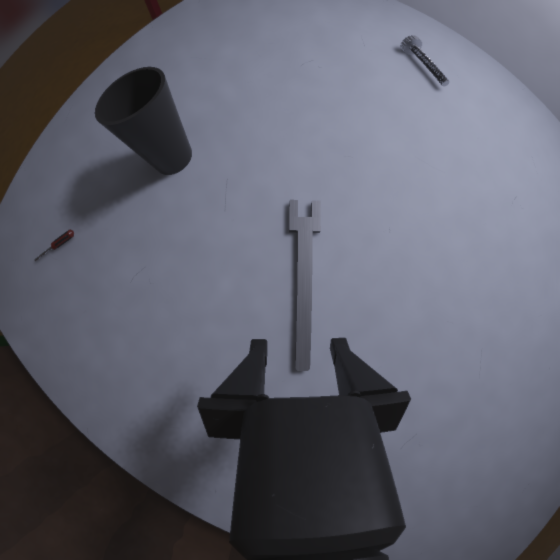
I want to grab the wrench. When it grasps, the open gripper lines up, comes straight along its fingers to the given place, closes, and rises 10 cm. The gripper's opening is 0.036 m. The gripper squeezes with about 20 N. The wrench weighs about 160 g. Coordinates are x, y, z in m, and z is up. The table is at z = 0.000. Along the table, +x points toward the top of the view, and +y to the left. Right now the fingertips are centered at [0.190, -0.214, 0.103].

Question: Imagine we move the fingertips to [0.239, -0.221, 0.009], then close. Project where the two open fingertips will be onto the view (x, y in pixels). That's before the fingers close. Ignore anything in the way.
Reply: [280, 277] and [319, 277]

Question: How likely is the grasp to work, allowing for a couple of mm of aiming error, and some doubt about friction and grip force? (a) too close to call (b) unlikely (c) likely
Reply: a

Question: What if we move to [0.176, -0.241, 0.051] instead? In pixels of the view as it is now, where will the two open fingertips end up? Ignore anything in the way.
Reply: [306, 353] and [351, 351]

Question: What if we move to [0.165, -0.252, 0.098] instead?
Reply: [330, 383] and [385, 378]
